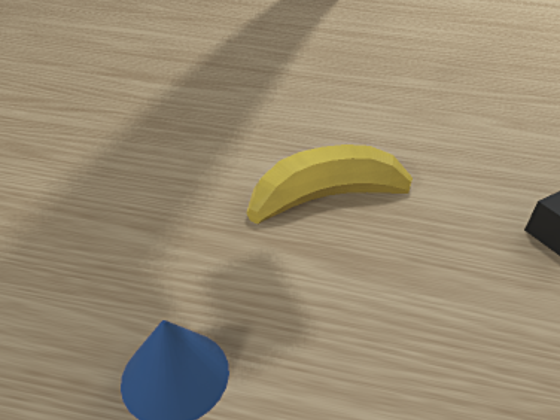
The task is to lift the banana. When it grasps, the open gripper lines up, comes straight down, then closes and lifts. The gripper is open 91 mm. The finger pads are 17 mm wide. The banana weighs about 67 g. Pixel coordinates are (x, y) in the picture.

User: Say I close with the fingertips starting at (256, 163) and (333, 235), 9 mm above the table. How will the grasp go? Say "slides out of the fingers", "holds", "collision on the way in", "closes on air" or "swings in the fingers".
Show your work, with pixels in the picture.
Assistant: Way in: clear.
The fingers overlap it by 20 mm from their tips.
Width at the pads: 33 mm
Once gripped, the pads press on it head-on.
Weight: about 67 g
Center of mass: (327, 176), 31 mm horizontally from the middle of where it's gripped
The pads can hold that.
Answer: holds
